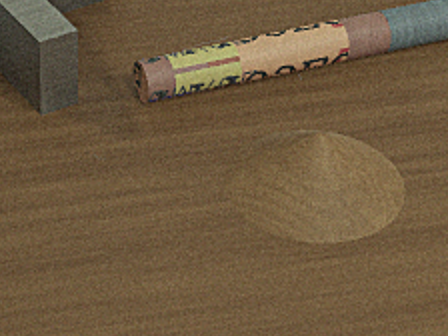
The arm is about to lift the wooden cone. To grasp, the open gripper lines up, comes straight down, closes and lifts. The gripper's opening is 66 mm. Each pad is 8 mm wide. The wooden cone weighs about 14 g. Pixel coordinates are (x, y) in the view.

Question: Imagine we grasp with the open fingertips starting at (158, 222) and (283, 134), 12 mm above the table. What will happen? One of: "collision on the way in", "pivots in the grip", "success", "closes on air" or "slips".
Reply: collision on the way in
